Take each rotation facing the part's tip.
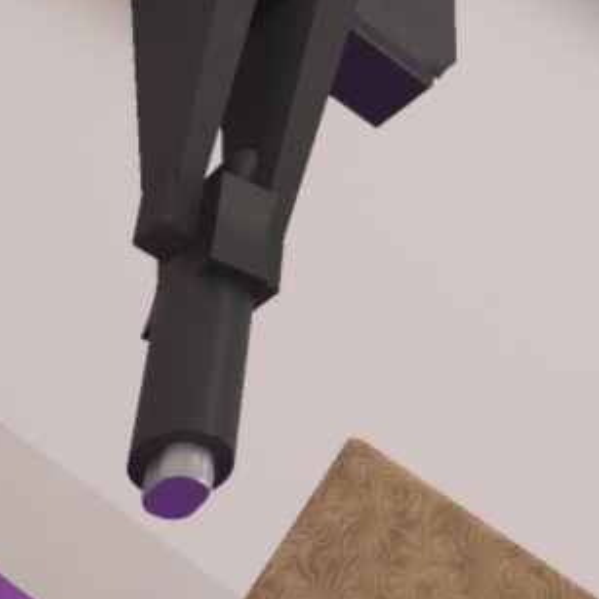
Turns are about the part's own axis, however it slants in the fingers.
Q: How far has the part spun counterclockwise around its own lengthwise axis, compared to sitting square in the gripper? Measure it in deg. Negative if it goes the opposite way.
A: 11

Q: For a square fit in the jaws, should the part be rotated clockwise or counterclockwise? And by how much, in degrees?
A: 11 degrees clockwise
